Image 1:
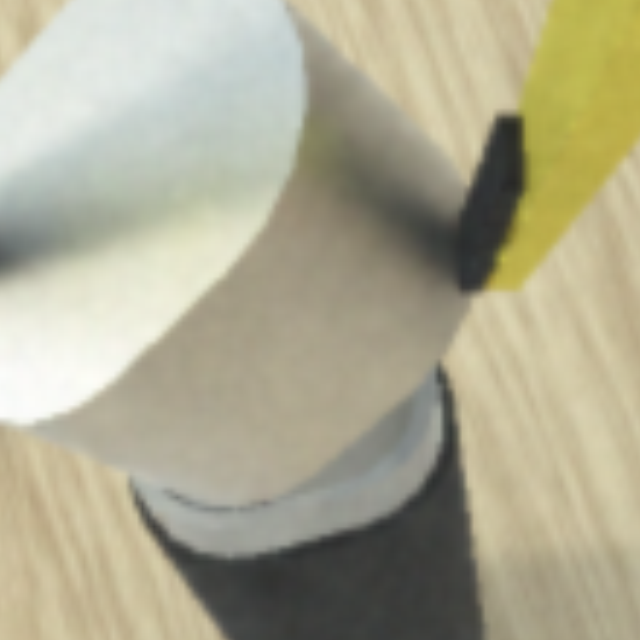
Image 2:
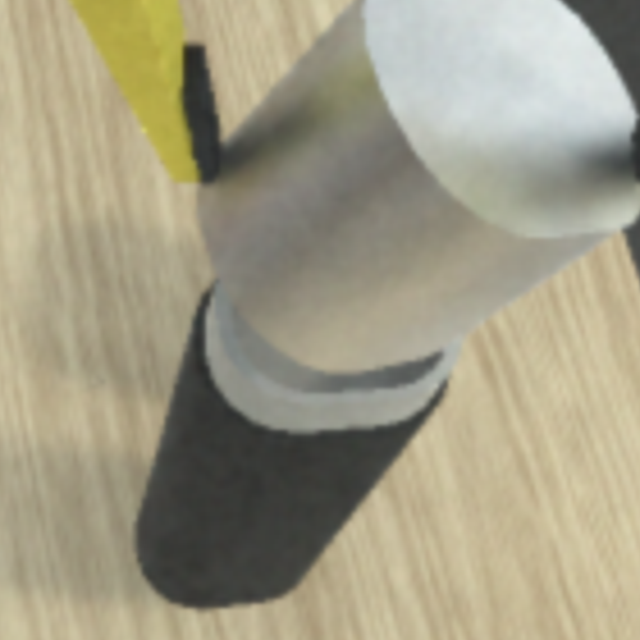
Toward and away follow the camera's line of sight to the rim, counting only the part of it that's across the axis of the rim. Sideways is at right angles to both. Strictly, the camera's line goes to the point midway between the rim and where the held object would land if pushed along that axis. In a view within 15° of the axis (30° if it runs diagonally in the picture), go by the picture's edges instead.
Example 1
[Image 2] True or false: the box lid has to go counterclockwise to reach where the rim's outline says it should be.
False.
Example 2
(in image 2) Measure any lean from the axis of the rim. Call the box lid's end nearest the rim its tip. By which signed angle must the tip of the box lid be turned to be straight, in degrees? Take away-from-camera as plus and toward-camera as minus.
+13°
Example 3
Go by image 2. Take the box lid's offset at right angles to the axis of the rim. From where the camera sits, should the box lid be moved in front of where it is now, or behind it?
behind
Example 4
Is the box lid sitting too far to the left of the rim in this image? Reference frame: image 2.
Yes
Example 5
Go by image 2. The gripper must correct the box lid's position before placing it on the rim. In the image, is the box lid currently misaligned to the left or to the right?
To the left
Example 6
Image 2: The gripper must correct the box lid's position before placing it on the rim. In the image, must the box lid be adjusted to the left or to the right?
To the right
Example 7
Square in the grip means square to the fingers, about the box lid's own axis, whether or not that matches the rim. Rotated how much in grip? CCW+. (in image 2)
+30°
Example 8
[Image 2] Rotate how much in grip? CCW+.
-30°
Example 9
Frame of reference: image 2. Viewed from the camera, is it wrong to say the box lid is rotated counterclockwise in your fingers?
No
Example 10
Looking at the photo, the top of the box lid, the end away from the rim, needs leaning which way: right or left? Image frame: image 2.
left
